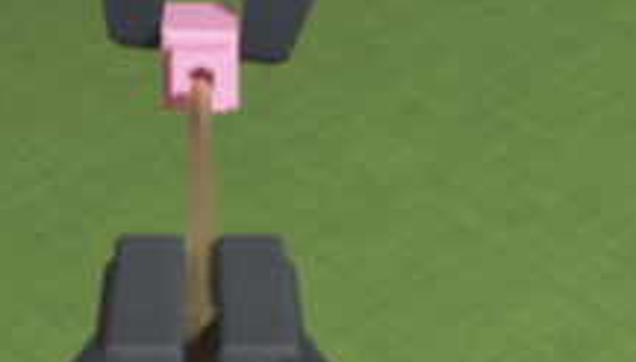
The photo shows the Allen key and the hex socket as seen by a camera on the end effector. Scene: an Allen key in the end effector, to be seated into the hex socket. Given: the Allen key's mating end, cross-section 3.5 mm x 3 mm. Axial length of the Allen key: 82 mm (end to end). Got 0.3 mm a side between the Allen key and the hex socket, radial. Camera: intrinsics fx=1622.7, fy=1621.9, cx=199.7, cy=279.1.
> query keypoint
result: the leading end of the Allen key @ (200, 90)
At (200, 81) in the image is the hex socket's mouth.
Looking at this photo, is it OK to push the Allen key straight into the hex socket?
Yes. It's lined up and straight, so guide it straight in.
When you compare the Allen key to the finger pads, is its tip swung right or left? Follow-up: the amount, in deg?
0°
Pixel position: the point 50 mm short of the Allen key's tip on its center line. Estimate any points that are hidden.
(200, 215)
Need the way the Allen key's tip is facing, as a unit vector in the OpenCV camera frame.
[0.00, -0.39, 0.92]
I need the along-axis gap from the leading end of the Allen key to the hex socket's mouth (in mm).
4.6 mm
